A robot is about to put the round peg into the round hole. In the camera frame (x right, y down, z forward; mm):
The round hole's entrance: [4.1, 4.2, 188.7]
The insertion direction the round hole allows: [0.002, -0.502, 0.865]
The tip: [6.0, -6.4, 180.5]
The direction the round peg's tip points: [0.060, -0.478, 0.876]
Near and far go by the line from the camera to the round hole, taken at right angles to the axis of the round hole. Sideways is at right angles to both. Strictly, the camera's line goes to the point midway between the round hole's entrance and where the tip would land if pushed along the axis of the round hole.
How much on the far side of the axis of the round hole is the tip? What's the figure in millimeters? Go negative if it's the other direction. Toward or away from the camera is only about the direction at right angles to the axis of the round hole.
-13.2
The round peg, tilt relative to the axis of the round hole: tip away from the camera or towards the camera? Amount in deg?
2° away
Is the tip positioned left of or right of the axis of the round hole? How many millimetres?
2.6 mm right
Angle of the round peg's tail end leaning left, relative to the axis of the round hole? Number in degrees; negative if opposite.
+3
